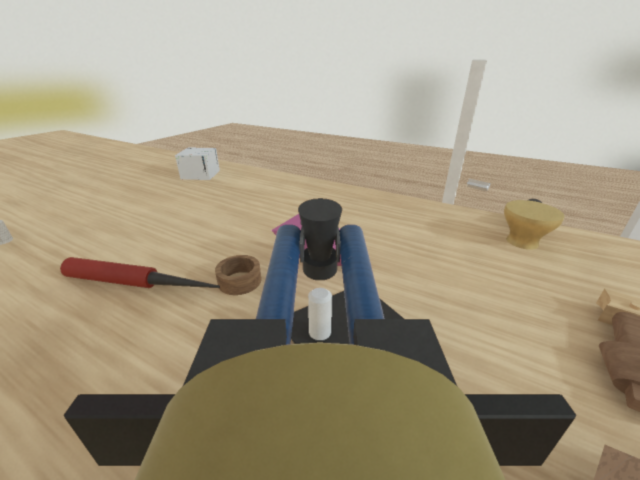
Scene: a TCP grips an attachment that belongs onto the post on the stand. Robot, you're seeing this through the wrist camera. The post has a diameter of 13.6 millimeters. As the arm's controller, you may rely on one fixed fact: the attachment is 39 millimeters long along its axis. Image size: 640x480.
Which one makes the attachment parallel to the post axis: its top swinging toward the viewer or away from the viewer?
away
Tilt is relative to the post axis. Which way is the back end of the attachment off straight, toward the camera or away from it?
Toward the camera, by 6°.
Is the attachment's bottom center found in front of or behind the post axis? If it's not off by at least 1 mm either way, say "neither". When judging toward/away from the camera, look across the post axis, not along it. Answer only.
behind
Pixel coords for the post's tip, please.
[320, 293]
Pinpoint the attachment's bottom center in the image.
[320, 269]
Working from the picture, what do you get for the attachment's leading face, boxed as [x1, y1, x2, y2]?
[302, 257, 337, 281]
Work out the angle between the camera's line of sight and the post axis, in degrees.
50
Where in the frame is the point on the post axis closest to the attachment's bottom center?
[320, 273]
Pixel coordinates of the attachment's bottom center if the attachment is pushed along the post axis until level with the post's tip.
[320, 288]
